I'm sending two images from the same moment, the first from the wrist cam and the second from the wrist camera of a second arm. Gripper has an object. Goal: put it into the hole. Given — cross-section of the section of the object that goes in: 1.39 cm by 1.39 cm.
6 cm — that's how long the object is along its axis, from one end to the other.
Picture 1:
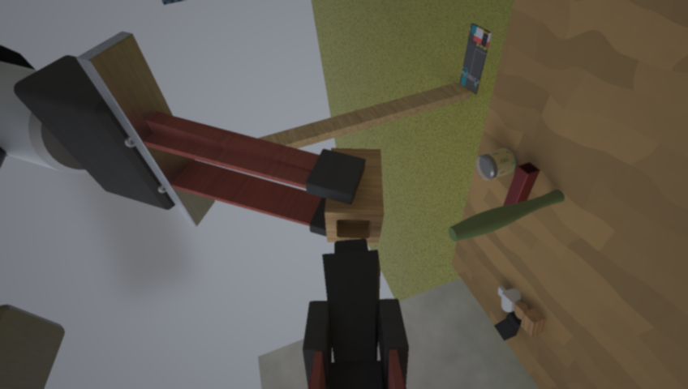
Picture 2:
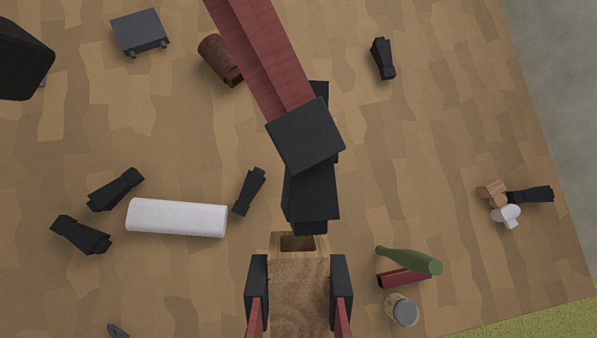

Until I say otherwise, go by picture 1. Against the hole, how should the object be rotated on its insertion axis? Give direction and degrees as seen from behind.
Clockwise 8°

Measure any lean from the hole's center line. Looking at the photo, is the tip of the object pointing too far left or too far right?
It's pointing too far left.

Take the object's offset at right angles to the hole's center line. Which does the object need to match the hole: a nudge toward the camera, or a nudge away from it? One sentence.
It needs a nudge toward the camera.

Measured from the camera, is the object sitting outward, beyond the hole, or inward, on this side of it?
Outward

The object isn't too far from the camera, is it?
Yes, it is.

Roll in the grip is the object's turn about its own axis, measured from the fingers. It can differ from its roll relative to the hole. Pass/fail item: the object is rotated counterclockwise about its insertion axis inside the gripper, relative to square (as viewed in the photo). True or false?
True

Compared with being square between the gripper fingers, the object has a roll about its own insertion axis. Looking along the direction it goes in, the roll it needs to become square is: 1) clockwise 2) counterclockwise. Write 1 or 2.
1
